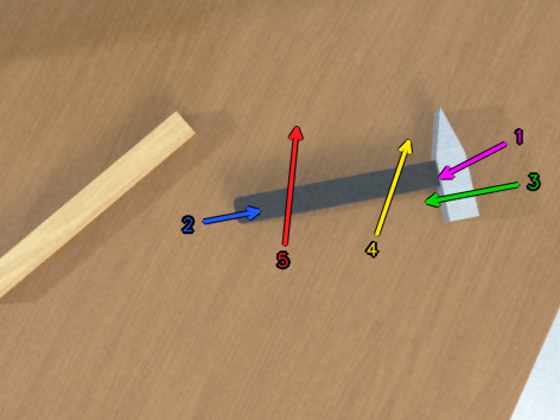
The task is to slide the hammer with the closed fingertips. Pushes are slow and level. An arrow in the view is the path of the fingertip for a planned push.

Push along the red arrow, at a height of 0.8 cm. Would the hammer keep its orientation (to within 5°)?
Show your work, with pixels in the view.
The push goes from [285, 244] to [296, 128].
In the view, it goes mostly up.
The center of mass is at [439, 176].
The push's line passes left of the center of mass.
Pushing up, left of the center of mass, turns it clockwise.
Answer: No
